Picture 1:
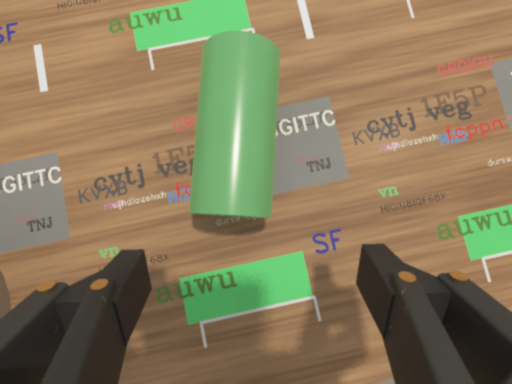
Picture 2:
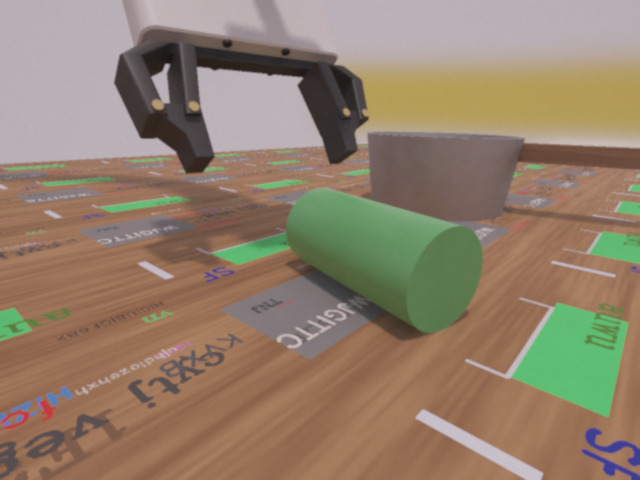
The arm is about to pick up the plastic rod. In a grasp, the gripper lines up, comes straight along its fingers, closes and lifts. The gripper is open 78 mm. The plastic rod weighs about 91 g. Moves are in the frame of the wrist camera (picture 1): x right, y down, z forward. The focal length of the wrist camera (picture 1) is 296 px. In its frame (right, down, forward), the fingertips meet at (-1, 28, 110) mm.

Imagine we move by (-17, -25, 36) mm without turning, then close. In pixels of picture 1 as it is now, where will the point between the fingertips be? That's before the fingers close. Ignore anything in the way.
(219, 197)

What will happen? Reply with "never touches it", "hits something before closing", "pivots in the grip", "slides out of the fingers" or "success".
success
